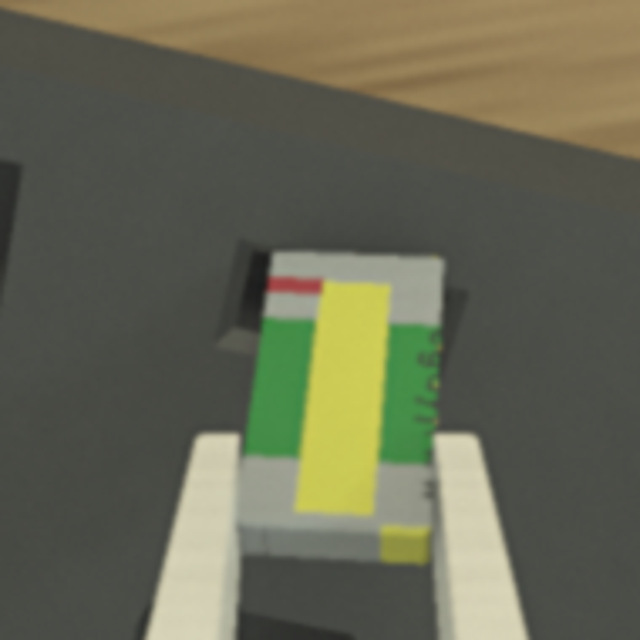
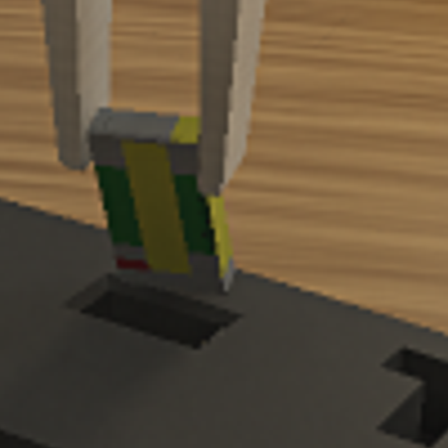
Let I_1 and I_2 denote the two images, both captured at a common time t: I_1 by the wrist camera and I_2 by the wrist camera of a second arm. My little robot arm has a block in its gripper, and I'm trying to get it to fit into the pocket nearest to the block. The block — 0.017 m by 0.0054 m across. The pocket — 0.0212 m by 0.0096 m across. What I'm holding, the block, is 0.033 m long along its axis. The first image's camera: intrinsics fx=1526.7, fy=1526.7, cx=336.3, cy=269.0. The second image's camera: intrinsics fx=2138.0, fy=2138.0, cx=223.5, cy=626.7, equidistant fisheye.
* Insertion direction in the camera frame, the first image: [0.03, -0.44, 0.90]

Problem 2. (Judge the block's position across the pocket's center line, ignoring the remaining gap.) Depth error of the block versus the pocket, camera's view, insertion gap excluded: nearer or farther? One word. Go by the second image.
farther

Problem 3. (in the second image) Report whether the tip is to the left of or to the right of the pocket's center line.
Right
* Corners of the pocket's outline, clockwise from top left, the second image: [76, 304], [110, 279], [227, 316], [194, 342]

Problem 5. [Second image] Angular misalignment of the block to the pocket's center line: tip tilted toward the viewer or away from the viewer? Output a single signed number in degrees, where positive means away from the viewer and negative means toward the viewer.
19

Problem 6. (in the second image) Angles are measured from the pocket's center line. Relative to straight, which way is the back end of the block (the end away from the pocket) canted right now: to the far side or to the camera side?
Camera side
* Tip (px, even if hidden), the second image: [178, 278]
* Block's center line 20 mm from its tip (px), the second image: [159, 186]
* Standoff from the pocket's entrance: 2.4 mm
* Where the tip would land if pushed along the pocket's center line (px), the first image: [359, 259]
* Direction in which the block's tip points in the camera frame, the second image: [0.12, 0.55, 0.83]
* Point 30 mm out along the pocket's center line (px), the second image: [155, 130]
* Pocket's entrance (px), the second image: [151, 309]

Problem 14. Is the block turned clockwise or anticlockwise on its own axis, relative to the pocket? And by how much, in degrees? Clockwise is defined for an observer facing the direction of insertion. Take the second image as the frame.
14 deg anticlockwise

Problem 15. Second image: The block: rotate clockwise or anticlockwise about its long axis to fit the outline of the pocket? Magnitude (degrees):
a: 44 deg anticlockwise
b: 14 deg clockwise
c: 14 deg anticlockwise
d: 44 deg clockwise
b
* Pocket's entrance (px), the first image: [339, 319]
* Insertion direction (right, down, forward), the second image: [-0.04, 0.79, 0.61]

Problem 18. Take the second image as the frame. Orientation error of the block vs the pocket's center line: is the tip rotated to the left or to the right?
Right
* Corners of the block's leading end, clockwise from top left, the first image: [279, 251], [437, 258], [436, 288], [282, 281]
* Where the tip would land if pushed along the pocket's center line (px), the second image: [177, 291]
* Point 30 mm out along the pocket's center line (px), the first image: [330, 480]
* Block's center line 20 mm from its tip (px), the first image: [343, 426]
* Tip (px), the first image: [358, 270]

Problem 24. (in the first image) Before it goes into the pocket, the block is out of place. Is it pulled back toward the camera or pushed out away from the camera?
Pulled back
